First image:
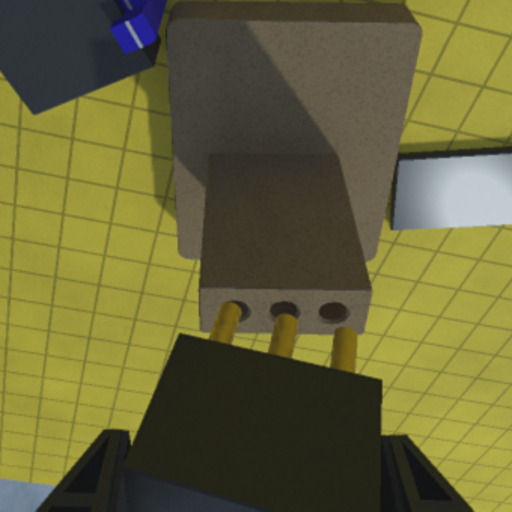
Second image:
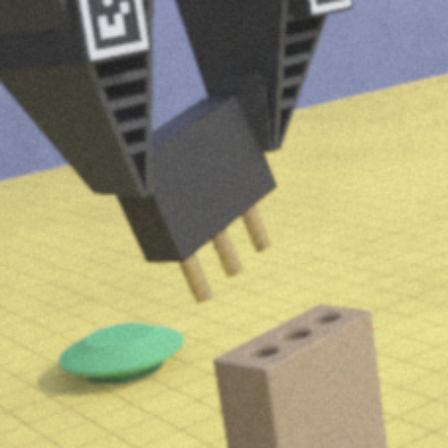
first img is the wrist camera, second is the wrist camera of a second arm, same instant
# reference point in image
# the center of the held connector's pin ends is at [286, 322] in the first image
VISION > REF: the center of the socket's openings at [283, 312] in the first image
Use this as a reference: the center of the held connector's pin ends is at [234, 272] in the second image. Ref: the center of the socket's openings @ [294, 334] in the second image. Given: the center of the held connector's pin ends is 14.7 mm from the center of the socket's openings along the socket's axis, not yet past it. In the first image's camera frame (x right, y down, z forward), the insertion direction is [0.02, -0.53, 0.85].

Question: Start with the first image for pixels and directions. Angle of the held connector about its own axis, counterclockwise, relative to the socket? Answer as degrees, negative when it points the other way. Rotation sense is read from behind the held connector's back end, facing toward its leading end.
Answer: 0
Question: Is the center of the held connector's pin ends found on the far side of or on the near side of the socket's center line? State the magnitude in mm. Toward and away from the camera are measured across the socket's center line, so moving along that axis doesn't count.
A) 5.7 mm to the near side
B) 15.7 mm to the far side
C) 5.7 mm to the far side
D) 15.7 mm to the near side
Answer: D
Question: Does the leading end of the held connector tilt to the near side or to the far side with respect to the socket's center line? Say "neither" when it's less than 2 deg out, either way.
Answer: Far side
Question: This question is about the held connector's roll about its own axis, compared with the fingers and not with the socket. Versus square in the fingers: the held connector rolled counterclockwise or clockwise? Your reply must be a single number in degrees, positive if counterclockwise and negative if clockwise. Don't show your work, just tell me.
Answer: -1
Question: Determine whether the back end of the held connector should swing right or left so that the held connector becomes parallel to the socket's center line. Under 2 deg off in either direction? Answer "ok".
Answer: Right
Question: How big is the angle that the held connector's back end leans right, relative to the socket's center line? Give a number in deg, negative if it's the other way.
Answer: -13
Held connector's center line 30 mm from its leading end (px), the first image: [256, 465]
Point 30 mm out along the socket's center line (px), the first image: [294, 439]
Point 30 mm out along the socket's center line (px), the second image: [277, 214]
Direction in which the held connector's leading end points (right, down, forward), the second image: [0.36, 0.87, 0.35]
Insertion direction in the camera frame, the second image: [0.14, 0.96, 0.25]
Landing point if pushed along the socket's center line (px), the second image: [243, 328]
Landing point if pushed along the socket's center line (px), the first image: [282, 267]
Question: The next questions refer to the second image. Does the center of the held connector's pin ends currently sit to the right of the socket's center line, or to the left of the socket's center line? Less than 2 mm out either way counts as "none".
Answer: Left
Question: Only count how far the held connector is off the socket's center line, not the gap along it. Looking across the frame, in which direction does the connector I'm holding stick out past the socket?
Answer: To the left.
